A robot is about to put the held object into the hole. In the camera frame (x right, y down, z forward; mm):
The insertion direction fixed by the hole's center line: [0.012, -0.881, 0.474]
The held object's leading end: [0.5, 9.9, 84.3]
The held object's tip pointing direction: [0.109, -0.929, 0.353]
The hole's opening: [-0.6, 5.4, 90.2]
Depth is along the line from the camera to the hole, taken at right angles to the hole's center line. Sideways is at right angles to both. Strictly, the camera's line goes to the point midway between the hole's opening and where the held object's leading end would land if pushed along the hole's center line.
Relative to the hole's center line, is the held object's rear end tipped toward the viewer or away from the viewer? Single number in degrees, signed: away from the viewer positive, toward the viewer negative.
7.5

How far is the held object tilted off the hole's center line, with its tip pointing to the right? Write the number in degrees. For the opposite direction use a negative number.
5.5

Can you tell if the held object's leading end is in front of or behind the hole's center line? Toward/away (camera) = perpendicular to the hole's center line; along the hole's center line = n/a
In front

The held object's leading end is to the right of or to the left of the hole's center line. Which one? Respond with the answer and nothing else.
Right
